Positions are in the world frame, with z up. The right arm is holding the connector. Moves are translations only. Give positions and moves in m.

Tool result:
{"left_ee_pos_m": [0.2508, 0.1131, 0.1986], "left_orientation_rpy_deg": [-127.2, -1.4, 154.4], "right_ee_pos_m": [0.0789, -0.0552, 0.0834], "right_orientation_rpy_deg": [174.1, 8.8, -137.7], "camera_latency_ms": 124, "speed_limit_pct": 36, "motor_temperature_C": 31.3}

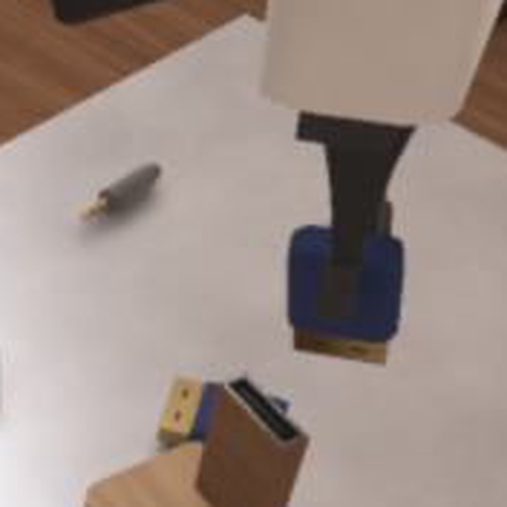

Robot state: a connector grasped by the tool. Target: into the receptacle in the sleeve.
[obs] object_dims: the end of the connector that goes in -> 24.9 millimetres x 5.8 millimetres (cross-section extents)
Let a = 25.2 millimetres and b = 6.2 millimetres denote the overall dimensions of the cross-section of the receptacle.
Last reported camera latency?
124 ms
